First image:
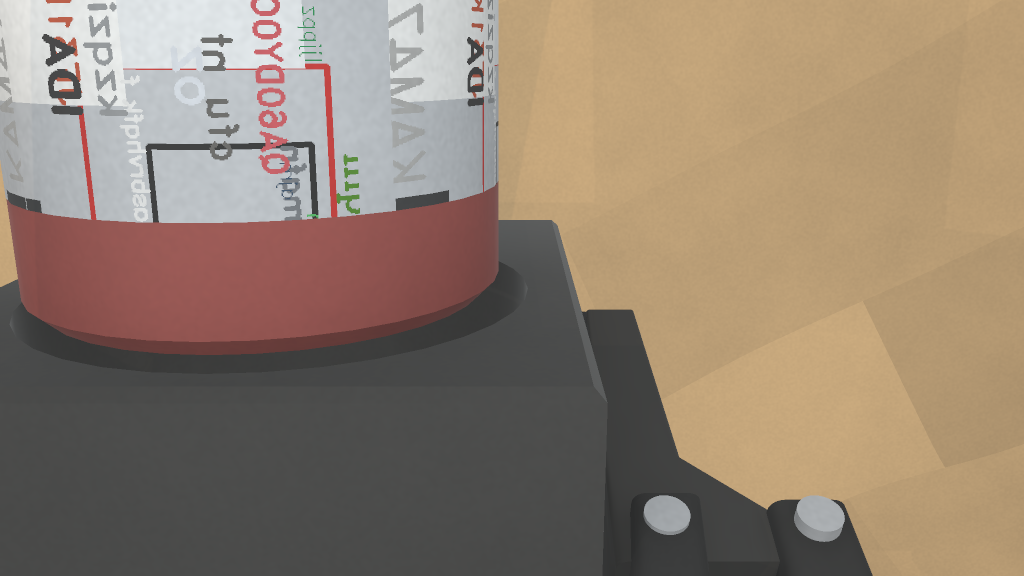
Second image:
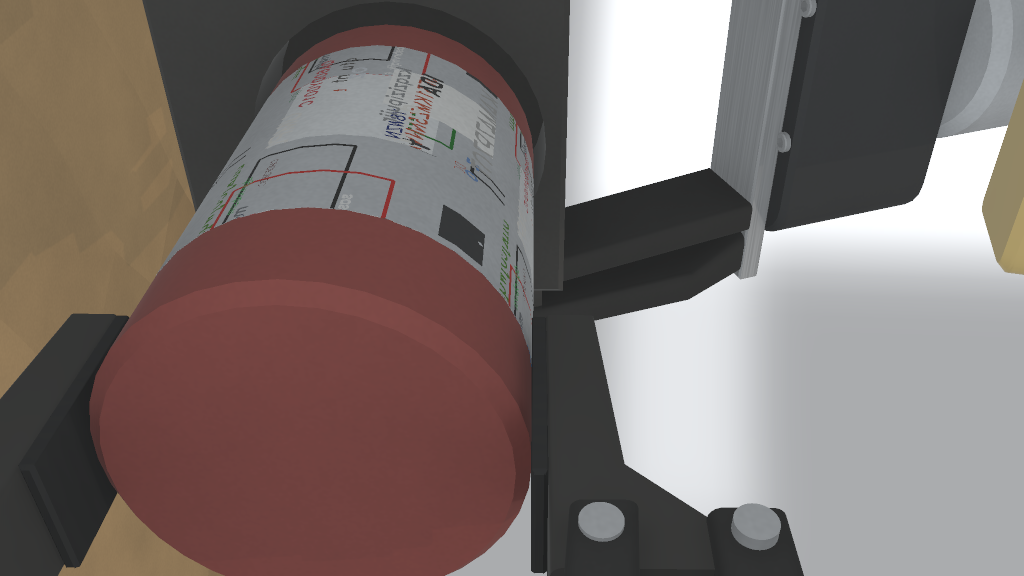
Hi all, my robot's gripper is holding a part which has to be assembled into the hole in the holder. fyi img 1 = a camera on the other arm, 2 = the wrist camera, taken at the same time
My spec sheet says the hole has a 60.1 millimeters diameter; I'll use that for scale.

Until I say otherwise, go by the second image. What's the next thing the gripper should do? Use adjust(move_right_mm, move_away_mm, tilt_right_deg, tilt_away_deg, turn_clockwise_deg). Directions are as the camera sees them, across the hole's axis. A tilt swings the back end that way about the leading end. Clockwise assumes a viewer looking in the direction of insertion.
adjust(-0.3, -1.2, 0, 0, 0)
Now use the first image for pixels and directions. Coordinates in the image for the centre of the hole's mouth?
(285, 288)
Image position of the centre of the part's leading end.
(275, 286)
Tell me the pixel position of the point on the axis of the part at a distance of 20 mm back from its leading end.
(264, 122)
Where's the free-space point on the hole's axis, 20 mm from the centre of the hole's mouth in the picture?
(274, 124)
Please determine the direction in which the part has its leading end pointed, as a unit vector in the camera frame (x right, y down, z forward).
[0.00, 0.97, 0.26]
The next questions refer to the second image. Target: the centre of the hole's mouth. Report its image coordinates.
(400, 147)
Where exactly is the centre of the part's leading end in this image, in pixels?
(400, 153)
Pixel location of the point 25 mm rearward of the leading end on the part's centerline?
(382, 214)
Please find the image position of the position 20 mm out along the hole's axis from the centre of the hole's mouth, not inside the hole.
(386, 195)
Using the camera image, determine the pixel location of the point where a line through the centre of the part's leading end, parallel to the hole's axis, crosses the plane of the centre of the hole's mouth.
(400, 153)
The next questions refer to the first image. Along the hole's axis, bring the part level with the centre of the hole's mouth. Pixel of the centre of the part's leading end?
(275, 287)
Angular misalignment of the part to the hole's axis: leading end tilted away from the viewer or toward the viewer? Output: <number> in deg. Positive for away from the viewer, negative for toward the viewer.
0
